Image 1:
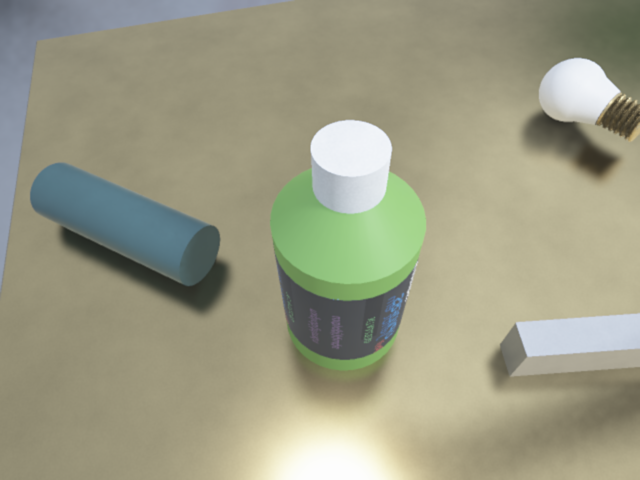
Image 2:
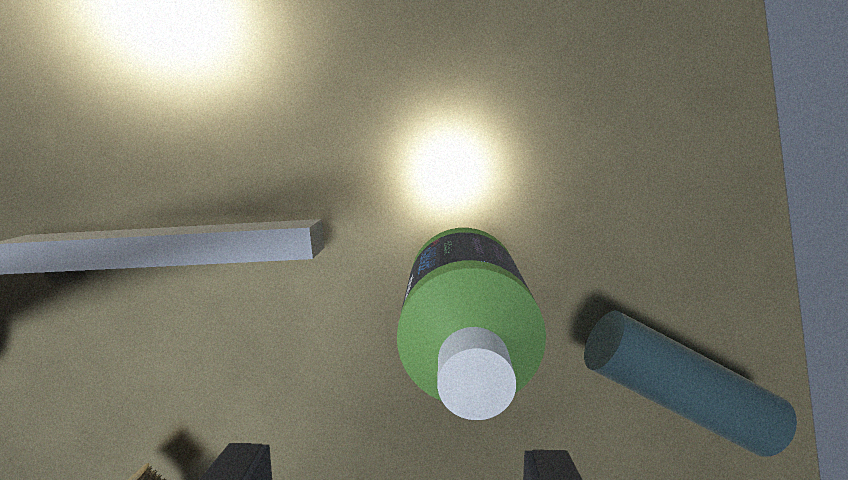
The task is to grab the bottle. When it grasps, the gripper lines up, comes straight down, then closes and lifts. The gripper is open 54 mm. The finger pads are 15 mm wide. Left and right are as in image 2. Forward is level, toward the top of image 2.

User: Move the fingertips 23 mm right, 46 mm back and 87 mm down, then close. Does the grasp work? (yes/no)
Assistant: no
